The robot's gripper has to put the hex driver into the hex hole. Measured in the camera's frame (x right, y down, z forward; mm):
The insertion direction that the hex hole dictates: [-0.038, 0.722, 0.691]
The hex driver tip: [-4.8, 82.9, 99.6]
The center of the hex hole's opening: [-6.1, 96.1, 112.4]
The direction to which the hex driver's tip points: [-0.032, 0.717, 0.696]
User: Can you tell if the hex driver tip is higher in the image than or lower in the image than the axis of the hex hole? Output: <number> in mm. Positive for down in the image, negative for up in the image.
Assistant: 0.2
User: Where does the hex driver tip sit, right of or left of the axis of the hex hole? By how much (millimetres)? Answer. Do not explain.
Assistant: 0.6 mm right
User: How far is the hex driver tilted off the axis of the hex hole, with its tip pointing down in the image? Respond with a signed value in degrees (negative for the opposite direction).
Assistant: -0.4
